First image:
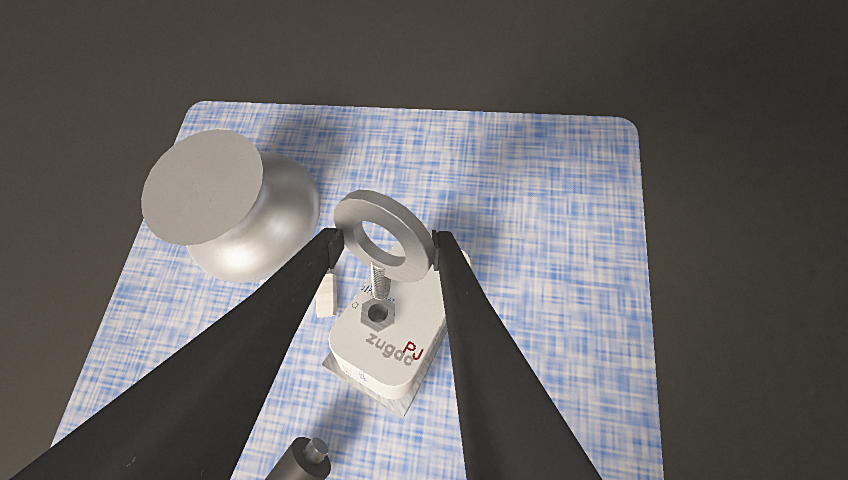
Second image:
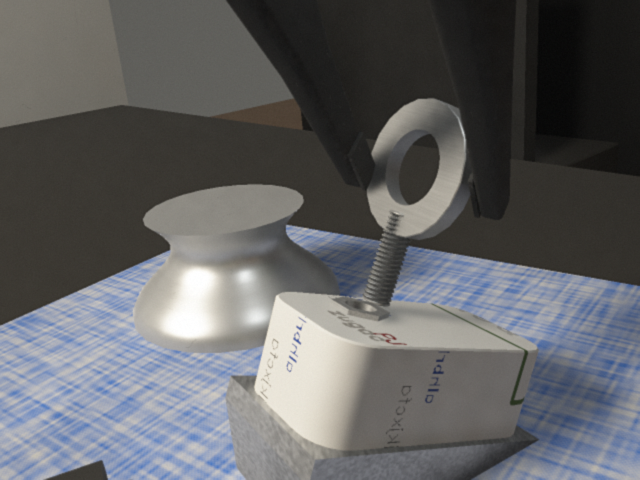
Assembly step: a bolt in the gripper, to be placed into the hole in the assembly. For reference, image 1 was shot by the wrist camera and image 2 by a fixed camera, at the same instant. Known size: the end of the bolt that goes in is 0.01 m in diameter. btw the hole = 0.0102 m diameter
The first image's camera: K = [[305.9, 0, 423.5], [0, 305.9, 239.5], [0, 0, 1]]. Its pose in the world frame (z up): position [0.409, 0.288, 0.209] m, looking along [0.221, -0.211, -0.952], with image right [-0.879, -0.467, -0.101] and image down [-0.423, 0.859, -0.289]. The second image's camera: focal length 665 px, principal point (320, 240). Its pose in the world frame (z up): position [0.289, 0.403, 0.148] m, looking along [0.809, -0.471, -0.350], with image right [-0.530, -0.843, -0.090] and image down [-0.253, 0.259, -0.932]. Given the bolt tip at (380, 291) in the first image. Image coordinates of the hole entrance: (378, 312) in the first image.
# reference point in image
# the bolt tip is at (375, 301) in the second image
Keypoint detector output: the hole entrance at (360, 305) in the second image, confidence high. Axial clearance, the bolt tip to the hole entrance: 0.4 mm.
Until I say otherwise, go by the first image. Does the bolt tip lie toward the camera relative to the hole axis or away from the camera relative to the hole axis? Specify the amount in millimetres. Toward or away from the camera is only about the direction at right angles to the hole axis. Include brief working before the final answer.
The first image: tip at (380, 291), hole at (378, 312)
The second image: tip at (375, 301), hole at (360, 305)
Let g be the gap along the axis, d the offset away from the first image's camera, and s the offset to the right in the first image
s ≈ 2.0 mm
In the first image it looks 10.6 mm out along the axis: 0.39 g + 0.92 d - 0.01 s = 10.6
In the second image it looks 2.8 mm out along the axis: 0.97 g + 0.22 d - 0.05 s = 2.8
Solving: g = 0.4 mm, d = 11.4 mm
So: Away, 11.4 mm
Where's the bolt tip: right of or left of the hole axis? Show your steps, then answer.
Tip at (380, 291), hole at (378, 312)
Gap along the axis ≈ 0.4 mm
Pushed straight in, it lands at (380, 291)
Its miss has a component of 3.9 px right
Scale that way ≈ 1.97 px/mm
Offset = 3.9 / 1.97 = 2.0 mm
So: Right
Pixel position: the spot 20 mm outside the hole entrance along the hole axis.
(376, 294)
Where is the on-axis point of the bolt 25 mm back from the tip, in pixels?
(381, 266)
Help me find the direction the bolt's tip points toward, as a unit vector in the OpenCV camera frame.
[-0.14, 0.59, 0.79]
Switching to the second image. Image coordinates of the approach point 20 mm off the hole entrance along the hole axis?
(376, 245)
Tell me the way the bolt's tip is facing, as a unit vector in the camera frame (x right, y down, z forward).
[-0.28, 0.94, 0.16]
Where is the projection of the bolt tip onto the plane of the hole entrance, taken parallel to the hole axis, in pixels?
(375, 302)
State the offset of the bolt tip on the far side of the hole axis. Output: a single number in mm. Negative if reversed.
+10.8
